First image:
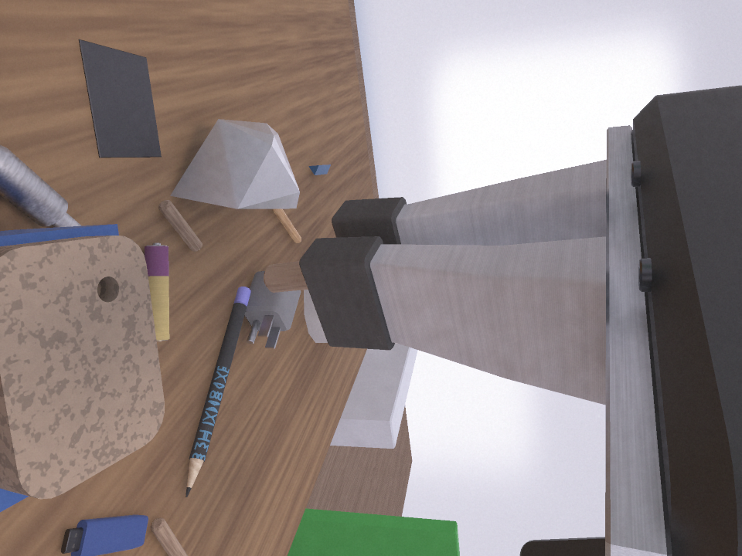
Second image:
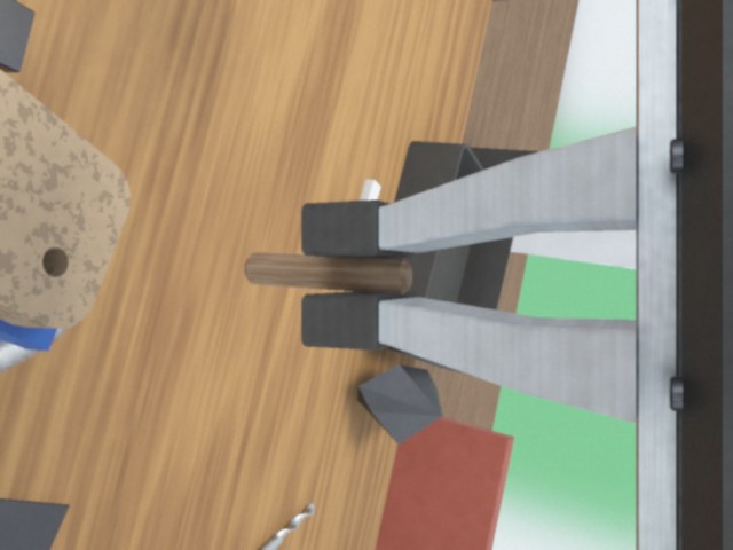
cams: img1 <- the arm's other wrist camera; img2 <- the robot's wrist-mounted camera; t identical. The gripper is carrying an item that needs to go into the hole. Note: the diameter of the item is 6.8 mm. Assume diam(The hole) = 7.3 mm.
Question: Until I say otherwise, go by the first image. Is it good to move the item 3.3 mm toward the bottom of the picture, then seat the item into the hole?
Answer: Not yet. Swing the item's back end 5° toward the bottom of the picture, pivoting on its tip. Then make that move, and push it straight in.
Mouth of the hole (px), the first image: (108, 289)
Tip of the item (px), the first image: (269, 278)
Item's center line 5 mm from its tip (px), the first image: (286, 277)
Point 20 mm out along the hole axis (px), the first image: (161, 290)
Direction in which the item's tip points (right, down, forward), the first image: [-0.91, 0.09, 0.40]
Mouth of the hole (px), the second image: (55, 262)
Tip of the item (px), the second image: (249, 268)
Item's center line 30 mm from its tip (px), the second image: (384, 275)
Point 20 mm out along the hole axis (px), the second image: (117, 261)
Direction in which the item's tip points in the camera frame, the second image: [-0.94, -0.05, 0.34]
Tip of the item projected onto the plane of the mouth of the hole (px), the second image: (65, 269)
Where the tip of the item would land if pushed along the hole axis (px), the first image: (107, 277)
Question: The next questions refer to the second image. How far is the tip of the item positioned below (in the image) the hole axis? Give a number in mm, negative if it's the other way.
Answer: 1.8
